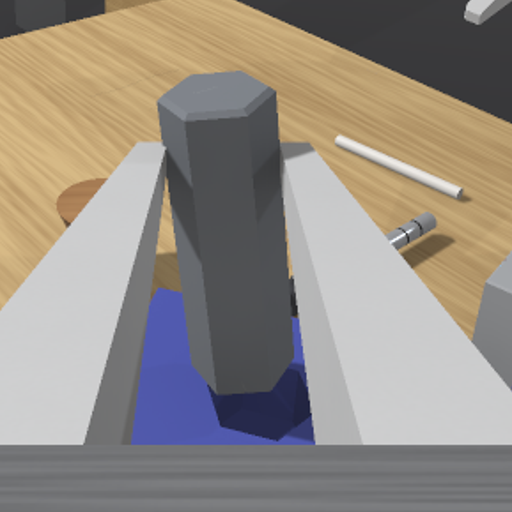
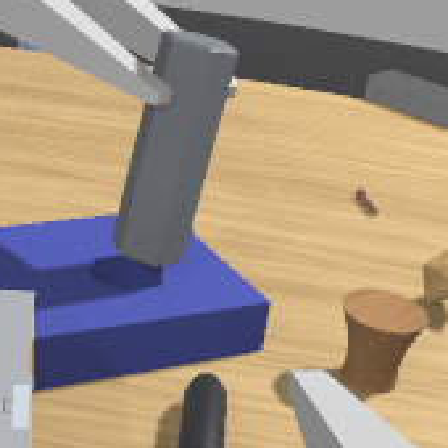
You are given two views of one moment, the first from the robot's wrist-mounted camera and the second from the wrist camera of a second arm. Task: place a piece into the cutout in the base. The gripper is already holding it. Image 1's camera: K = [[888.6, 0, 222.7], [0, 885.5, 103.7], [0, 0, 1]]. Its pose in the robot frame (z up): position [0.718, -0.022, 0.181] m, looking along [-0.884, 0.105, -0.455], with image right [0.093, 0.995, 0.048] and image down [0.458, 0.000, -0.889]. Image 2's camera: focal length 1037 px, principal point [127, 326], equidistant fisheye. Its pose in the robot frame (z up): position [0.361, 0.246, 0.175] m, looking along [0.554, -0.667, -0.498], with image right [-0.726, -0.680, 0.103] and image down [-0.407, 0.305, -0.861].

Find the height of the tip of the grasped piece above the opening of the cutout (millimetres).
7.3 mm
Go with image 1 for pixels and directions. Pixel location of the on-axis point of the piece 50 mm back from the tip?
[225, 188]
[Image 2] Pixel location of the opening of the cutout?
[126, 272]
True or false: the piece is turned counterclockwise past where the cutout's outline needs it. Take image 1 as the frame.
True
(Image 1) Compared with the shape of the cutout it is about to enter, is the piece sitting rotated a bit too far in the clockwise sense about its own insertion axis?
No
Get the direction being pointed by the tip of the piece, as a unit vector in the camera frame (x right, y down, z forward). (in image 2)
[-0.22, 0.87, 0.43]
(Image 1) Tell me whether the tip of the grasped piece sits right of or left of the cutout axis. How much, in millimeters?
left, 5.0 mm
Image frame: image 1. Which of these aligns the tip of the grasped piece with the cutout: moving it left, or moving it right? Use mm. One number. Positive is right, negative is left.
+5.0
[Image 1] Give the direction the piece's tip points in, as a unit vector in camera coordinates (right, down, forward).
[0.09, 0.90, 0.42]
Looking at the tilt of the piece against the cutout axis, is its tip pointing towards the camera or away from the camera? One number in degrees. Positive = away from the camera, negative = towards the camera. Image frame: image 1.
-1
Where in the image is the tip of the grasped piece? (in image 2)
[146, 253]
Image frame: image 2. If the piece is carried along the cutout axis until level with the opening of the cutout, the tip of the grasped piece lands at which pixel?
[143, 272]
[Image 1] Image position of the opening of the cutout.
[261, 397]
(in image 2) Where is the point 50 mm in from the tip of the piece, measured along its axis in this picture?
[182, 110]
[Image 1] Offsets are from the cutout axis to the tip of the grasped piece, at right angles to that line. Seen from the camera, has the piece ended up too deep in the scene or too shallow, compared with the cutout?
Too deep
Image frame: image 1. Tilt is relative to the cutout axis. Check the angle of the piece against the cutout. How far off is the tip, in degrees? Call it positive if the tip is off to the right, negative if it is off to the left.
+8°
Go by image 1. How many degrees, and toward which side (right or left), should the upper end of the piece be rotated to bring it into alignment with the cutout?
8° to the right
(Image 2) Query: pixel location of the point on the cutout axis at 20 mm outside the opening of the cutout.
[133, 217]
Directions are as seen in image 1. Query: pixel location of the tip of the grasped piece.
[243, 364]
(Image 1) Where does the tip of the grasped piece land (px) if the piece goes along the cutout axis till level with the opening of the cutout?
[241, 387]
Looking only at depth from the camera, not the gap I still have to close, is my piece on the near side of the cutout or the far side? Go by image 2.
It's on the far side.
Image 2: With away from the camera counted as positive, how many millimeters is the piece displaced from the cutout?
1.1 mm
